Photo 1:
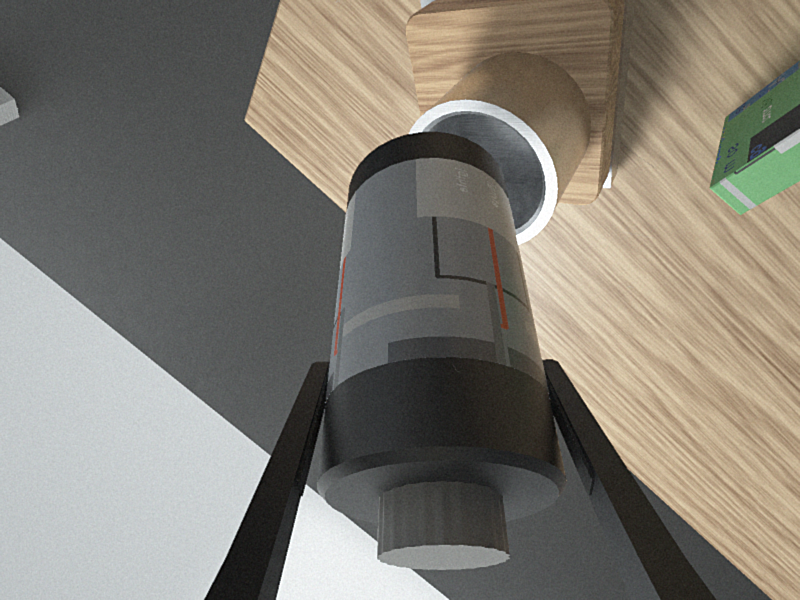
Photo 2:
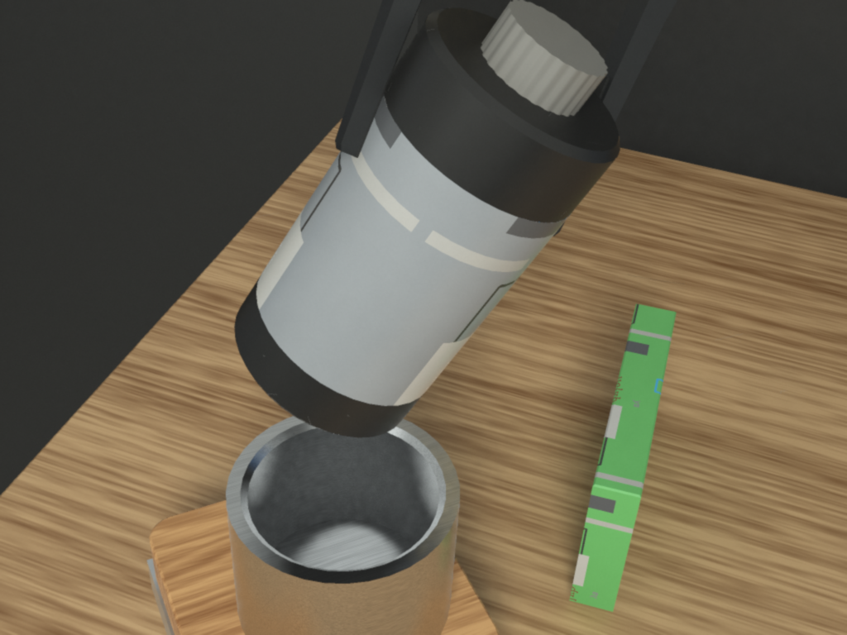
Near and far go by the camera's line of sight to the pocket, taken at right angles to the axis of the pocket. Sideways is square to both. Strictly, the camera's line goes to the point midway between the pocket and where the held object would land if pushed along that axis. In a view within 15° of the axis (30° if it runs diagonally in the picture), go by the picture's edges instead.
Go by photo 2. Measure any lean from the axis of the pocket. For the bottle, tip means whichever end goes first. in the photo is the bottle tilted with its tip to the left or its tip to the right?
left
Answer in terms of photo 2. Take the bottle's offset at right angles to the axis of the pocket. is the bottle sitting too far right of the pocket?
no
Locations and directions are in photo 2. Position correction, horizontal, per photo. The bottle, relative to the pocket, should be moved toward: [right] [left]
Right
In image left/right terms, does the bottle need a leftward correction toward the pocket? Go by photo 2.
No
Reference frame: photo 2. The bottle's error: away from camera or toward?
Away from the camera.
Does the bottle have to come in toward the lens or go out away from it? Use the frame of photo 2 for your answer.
in
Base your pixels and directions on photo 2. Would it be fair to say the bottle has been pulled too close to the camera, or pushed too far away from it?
pushed
